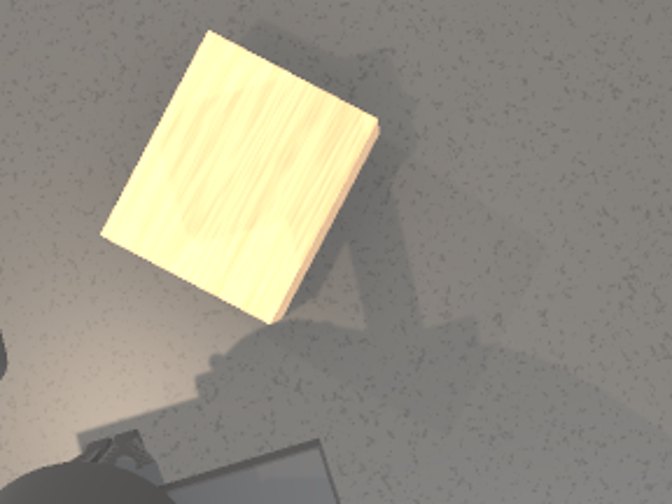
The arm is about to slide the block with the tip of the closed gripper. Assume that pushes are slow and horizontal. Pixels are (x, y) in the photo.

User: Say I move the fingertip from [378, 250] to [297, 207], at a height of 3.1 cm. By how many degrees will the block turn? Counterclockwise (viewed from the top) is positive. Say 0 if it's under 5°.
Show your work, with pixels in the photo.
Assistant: In the photo, it goes mostly left.
The center of mass is at [247, 181]. Projected to the push's height, it's at [243, 179].
The push's line passes through the center of mass.
Pushing left, through the center of mass, slides it with almost no turn.
Answer: 0
